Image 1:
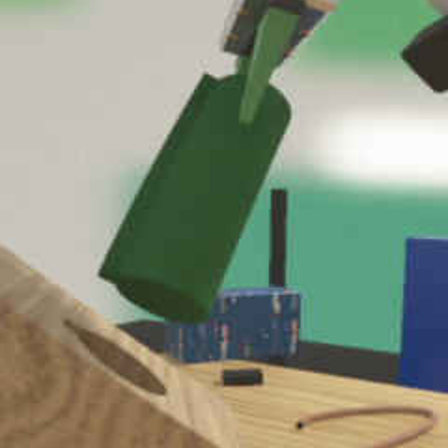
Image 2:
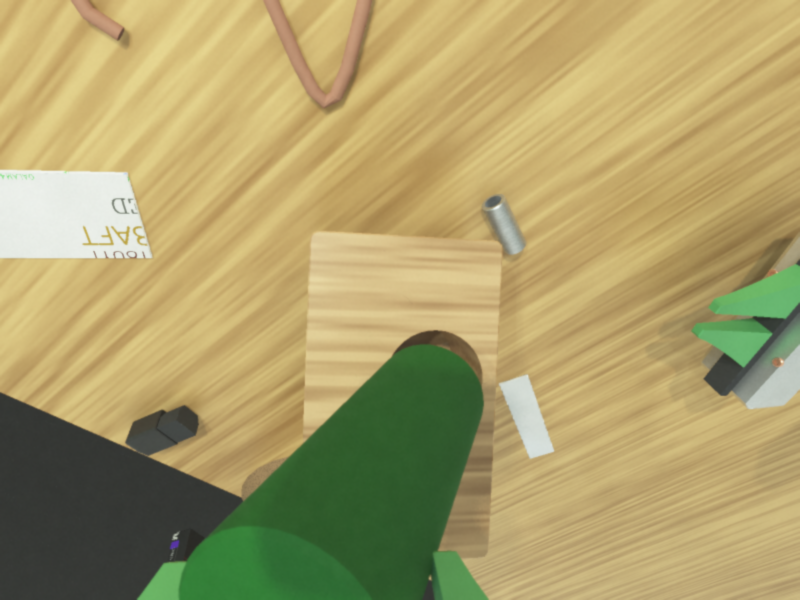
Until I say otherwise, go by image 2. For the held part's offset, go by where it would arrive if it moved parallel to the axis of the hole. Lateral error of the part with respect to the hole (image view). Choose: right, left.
Left
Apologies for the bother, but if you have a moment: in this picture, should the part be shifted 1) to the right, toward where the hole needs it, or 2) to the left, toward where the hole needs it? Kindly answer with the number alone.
1
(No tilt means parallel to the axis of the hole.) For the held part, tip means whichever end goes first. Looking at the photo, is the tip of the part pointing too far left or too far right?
It's pointing too far right.
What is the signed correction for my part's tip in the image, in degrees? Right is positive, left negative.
-25.2°
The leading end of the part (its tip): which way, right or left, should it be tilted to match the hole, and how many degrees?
Left, 25.2°
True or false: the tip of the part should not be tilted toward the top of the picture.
True
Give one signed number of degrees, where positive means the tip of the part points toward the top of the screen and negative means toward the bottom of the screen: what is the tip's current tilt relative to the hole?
9.1
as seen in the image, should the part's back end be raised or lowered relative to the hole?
it should be raised.
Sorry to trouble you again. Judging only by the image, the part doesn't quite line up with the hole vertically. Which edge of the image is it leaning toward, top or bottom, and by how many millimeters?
Bottom, 1 mm
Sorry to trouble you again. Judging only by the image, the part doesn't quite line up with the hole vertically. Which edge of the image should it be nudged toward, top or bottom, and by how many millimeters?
Top, 1 mm
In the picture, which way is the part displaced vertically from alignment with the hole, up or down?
Down
